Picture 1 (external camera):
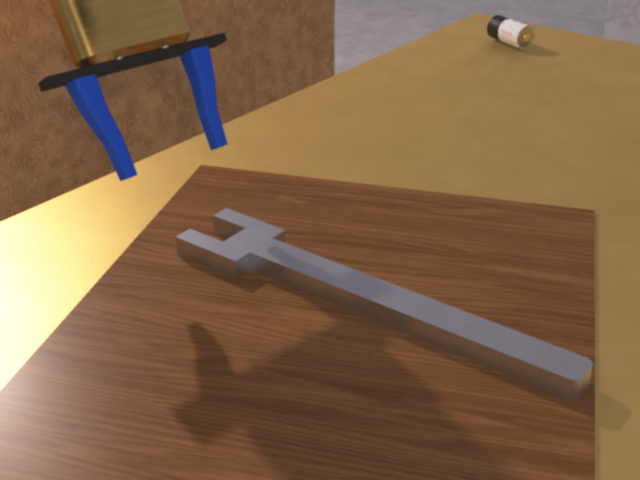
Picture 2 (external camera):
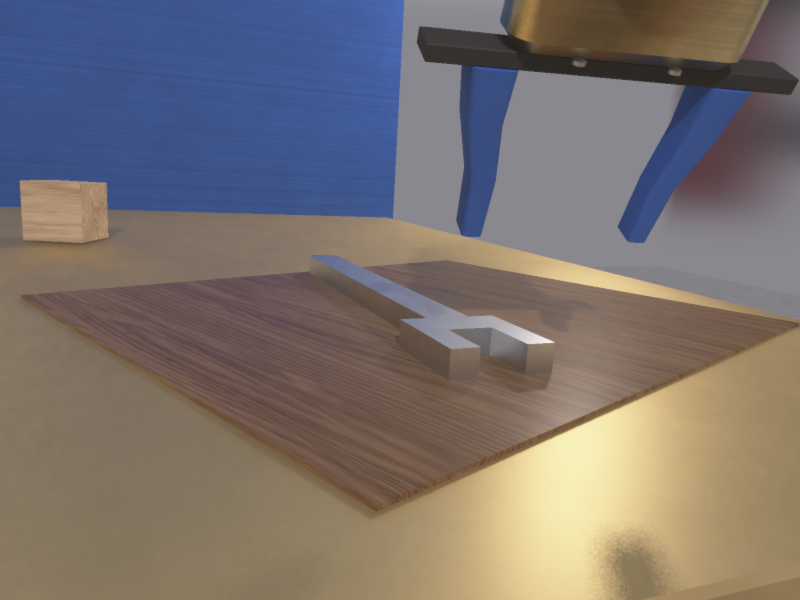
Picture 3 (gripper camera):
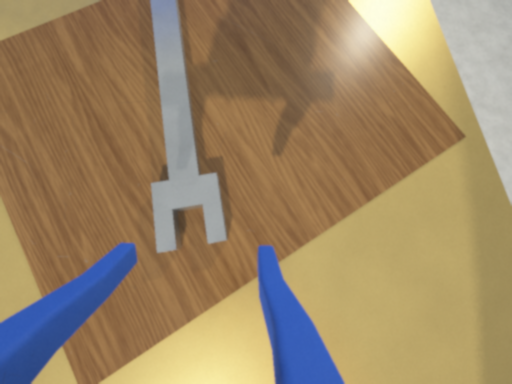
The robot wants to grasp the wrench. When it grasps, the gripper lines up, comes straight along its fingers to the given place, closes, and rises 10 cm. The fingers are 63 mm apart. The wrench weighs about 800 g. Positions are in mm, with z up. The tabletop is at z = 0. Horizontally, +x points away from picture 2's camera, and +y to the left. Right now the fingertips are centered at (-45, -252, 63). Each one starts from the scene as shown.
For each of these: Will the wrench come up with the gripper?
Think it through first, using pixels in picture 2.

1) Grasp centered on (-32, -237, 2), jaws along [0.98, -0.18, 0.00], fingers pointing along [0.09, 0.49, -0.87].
Open fingertips: (495, 384) and (500, 344)
Their height above the table: 2 mm
Way in: a finger hits the wrench at (509, 324).
Answer: No

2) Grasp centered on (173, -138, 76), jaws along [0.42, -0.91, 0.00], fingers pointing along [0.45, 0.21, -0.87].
Open fingertips: (289, 176) and (371, 180)
Their height above the table: 76 mm
Way in: clear.
Between the pads: nothing. They close 68 mm short of it.
Answer: No

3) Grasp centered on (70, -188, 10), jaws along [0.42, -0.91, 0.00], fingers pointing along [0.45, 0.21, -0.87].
Open fingertips: (343, 298) and (439, 295)
Their height above the table: 10 mm
Way in: clear.
The fingers overlap it by 8 mm from their tips.
Width at the pads: 23 mm
Once gripped, the pads press on it head-on.
Weight: about 800 g
Center of mass: (391, 301)
The pads can hold that.
Answer: Yes

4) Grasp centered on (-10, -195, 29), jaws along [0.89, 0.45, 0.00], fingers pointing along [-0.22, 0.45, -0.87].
Open fingertips: (380, 278) and (442, 302)
Their height above the table: 29 mm
Way in: clear.
Between the pads: nothing. They close 15 mm short of it.
Answer: No

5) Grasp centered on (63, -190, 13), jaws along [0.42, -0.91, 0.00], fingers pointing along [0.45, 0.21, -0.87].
Open fingertips: (345, 295) and (443, 292)
Their height above the table: 13 mm
Way in: clear.
The fingers overlap it by 4 mm from their tips.
Width at the pads: 23 mm
Once gripped, the pads press on it head-on.
Weight: about 800 g
Center of mass: (391, 301)
The pads can hold that.
Answer: Yes
